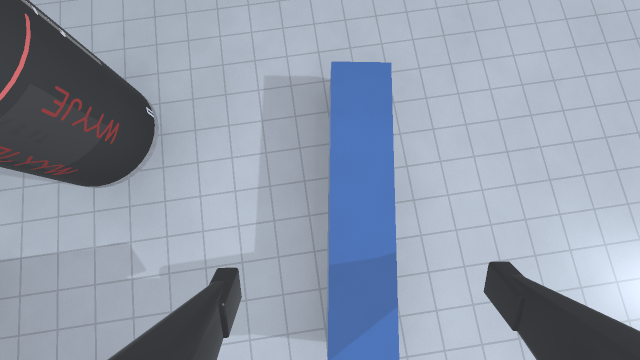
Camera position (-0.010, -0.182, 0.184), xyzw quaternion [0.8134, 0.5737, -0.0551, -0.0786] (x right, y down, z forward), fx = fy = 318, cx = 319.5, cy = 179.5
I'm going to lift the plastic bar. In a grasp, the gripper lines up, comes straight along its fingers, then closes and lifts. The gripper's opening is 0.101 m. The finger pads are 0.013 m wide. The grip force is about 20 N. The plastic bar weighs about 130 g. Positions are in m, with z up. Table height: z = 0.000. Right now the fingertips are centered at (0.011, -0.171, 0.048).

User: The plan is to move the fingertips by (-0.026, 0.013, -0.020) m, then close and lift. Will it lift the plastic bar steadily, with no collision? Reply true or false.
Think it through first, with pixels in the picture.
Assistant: Open fingertips: (259, 217) and (464, 212)
Their height above the table: 0.028 m
Way in: clear.
The fingers overlap it by 0.006 m from their tips.
Width at the pads: 0.031 m
Once gripped, the pads press on it head-on.
Weight: about 130 g
Center of mass: (358, 202)
The pads can hold that.
Answer: true
